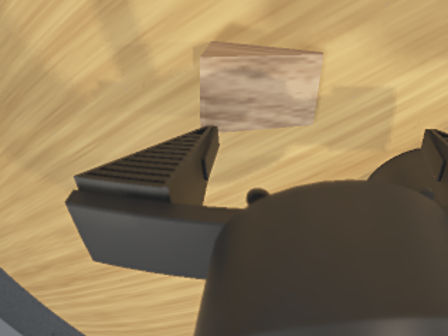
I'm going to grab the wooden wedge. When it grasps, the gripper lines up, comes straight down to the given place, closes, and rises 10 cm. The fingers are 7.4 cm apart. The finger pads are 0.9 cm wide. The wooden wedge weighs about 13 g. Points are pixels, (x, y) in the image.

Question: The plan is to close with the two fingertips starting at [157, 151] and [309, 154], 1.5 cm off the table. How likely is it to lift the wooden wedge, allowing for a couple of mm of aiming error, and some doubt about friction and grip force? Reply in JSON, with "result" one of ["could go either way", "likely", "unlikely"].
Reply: {"result": "unlikely"}
